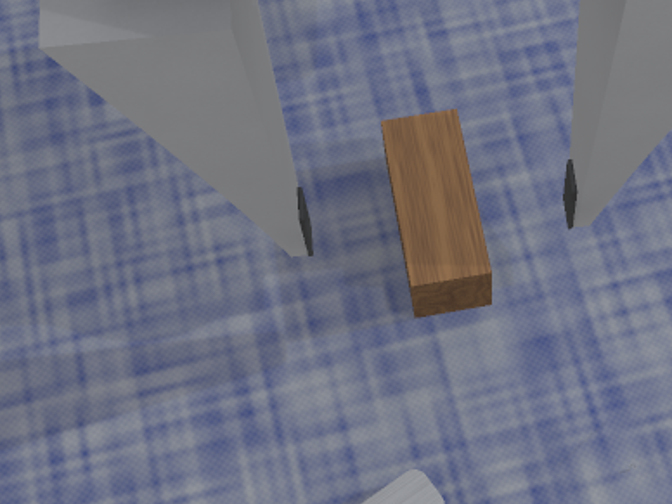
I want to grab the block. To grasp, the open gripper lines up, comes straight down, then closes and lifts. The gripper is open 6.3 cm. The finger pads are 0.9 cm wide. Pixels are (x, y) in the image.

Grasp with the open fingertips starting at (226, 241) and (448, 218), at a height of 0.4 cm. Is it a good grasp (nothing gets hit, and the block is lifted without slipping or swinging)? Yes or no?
No
